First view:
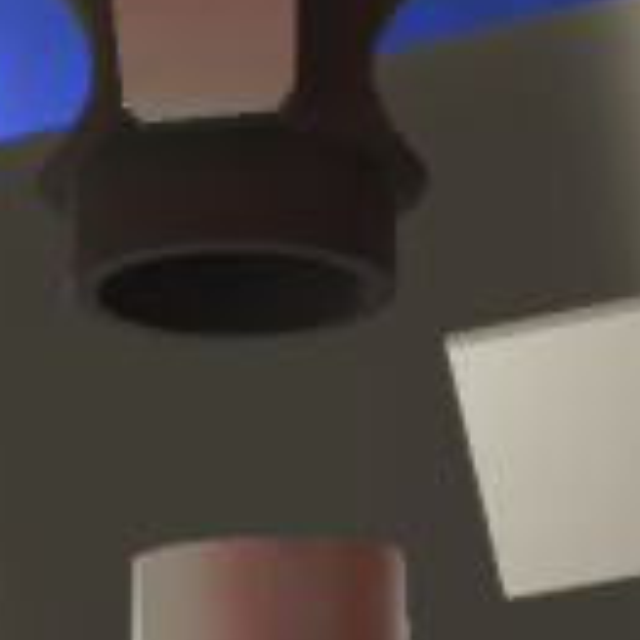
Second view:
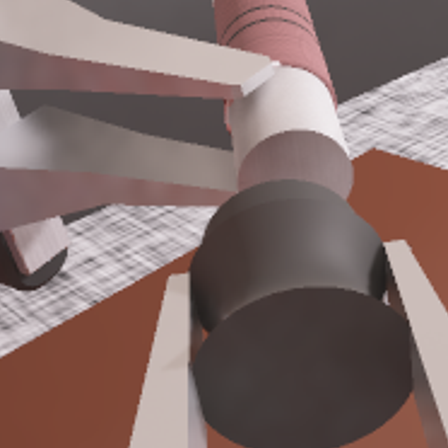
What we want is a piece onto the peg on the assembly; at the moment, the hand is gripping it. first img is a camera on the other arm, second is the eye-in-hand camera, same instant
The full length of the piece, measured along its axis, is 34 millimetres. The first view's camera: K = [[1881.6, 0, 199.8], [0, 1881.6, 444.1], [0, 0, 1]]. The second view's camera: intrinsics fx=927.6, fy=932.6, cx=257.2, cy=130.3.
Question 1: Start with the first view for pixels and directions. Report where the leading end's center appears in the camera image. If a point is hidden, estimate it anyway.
(232, 296)
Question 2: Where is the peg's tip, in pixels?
(268, 559)
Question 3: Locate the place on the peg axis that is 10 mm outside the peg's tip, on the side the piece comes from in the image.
(265, 455)
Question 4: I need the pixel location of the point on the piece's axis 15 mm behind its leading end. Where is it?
(232, 146)
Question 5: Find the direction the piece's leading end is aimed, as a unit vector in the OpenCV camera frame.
[0.00, 0.97, -0.23]
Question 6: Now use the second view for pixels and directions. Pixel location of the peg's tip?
(295, 180)
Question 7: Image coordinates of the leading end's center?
(281, 245)
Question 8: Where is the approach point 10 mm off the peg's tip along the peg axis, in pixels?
(301, 207)
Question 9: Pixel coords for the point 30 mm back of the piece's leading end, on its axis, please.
(303, 359)
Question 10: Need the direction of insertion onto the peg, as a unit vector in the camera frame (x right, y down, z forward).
[-0.08, -0.50, 0.86]
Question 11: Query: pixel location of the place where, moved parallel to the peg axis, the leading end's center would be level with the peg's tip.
(270, 176)
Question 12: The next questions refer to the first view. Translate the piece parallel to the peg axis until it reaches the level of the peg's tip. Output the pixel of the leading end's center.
(239, 551)
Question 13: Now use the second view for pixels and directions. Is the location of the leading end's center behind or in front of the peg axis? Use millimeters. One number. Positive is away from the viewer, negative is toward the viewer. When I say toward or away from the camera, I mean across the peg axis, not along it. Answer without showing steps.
-2.3
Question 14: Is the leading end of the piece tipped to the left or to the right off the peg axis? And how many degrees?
left, 1°
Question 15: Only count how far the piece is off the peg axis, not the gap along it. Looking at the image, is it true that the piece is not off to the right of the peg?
Yes
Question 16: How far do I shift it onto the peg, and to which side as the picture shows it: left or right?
5.2 mm to the right
